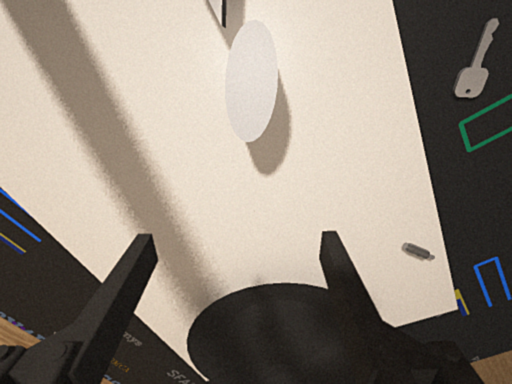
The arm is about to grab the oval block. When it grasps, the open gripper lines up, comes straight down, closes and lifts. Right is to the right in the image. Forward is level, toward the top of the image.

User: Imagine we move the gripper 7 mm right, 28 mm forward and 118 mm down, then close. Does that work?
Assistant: Yes.

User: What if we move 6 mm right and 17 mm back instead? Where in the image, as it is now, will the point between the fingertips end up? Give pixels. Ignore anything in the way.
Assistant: (251, 274)

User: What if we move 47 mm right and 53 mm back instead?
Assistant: (327, 322)

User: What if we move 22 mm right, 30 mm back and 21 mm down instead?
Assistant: (280, 263)

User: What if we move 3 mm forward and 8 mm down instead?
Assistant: (238, 230)
